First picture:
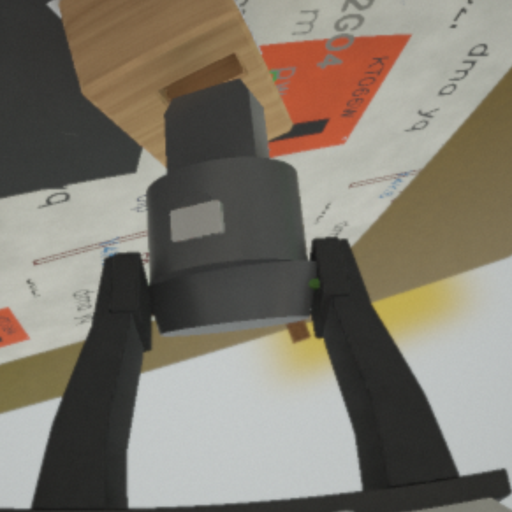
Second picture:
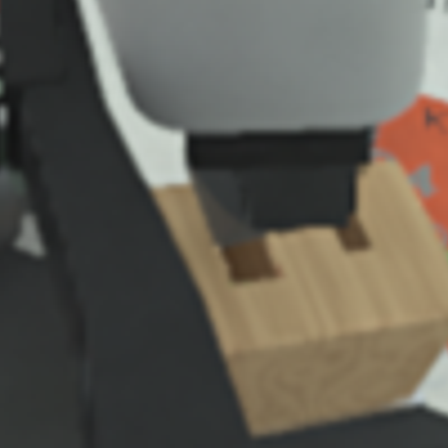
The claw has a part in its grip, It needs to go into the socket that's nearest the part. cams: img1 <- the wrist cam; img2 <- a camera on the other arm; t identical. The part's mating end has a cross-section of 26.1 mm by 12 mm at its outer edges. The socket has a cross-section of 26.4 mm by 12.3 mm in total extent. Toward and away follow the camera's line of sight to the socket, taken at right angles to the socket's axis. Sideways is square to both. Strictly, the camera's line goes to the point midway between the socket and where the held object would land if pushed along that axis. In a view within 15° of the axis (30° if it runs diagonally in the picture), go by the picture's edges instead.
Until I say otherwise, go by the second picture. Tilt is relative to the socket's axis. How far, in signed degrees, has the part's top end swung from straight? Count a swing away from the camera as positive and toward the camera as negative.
-13°
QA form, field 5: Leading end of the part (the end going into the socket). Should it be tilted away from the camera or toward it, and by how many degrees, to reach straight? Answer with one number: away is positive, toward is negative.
-13°
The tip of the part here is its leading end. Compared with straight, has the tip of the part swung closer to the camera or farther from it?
farther
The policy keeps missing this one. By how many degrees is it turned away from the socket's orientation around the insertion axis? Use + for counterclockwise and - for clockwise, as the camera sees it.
6°
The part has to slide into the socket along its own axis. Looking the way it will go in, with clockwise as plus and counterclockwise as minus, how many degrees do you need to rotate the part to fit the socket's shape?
+6°
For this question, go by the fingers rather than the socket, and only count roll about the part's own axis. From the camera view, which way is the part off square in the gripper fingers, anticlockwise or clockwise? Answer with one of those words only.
anticlockwise
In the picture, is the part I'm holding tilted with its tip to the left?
Yes
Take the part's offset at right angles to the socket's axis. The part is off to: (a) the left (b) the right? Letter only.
a
